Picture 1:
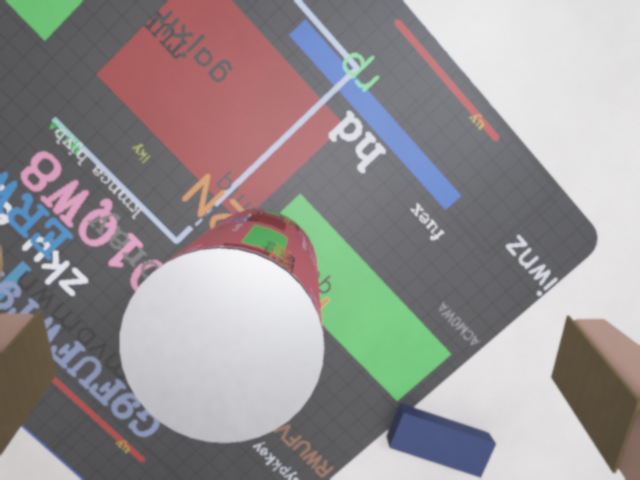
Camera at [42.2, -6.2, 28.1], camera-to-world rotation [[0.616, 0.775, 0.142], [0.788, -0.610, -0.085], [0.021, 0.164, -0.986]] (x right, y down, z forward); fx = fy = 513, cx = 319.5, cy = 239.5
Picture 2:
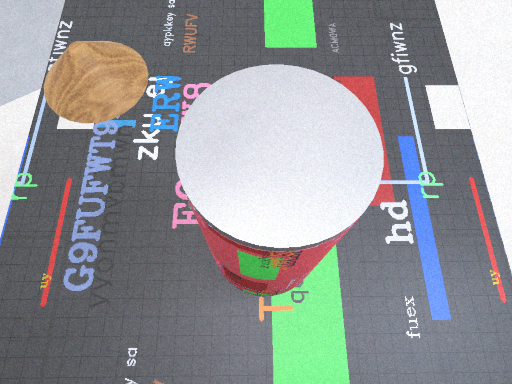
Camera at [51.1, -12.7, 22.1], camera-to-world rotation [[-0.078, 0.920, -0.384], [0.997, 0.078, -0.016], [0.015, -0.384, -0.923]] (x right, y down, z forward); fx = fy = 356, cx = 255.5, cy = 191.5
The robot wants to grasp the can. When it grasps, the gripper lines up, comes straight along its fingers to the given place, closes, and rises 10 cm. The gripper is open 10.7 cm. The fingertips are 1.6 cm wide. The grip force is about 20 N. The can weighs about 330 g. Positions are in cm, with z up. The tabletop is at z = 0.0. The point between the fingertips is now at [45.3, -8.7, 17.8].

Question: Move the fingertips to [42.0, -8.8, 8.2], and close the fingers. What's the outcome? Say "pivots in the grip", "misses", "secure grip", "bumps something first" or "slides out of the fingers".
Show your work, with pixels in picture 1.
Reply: Open fingertips: [113, 190] and [391, 194]
Their height above the table: 8.2 cm
Way in: clear.
The fingers overlap it by 4.3 cm from their tips.
They meet a corner or a slope.
That's too steep for friction to hold.
Answer: slides out of the fingers

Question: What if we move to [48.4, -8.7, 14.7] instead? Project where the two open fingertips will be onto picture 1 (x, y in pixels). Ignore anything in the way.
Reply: [182, 384] and [564, 386]

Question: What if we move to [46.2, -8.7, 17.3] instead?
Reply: [89, 366] and [570, 369]

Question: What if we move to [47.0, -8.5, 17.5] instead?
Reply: [114, 390] and [598, 393]
